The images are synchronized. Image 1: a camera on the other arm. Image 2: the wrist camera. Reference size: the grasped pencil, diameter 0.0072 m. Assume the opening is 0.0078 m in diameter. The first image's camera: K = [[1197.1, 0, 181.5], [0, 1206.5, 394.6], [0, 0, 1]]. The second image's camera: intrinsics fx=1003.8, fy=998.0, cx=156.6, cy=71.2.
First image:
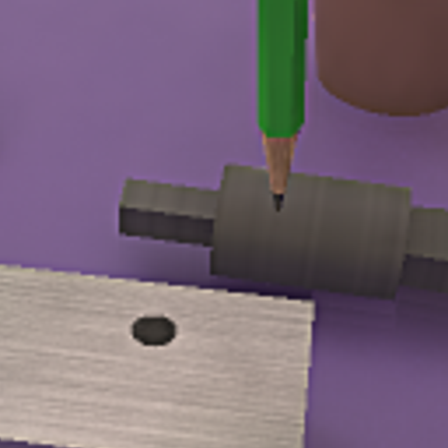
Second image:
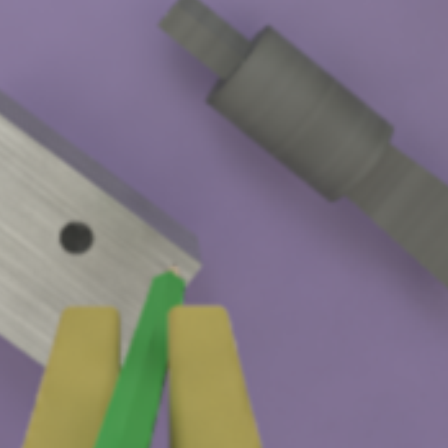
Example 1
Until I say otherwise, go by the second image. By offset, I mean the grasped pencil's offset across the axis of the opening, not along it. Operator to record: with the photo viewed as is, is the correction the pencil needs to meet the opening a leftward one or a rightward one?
Leftward
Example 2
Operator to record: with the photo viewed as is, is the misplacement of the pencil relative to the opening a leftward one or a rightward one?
Rightward
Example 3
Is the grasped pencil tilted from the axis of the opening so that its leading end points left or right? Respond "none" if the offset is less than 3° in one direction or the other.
right
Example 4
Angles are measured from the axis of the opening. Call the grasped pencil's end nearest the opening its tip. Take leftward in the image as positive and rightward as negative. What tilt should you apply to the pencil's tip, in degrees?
5°
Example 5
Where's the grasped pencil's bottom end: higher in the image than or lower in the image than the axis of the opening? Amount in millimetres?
lower, 1 mm
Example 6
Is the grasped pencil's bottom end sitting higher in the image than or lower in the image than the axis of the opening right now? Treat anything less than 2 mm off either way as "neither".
neither
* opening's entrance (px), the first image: (154, 330)
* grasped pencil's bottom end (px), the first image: (277, 210)
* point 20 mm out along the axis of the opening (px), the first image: (157, 234)
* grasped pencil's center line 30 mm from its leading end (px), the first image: (282, 45)
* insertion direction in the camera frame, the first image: [-0.04, 0.70, 0.71]
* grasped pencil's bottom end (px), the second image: (175, 265)
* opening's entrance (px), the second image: (76, 238)
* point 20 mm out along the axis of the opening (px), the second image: (68, 261)
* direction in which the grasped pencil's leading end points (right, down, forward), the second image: [0.09, -0.07, 0.99]
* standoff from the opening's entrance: 18 mm
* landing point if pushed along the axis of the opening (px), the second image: (173, 243)
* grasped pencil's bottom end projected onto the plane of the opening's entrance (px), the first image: (267, 296)
